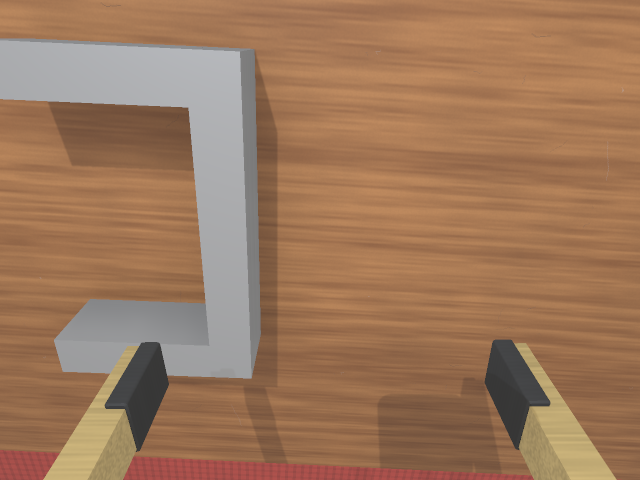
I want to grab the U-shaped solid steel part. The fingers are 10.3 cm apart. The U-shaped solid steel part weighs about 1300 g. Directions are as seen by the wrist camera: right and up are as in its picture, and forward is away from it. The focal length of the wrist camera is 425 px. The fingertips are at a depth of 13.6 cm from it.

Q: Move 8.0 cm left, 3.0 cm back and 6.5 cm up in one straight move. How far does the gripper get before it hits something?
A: All the way
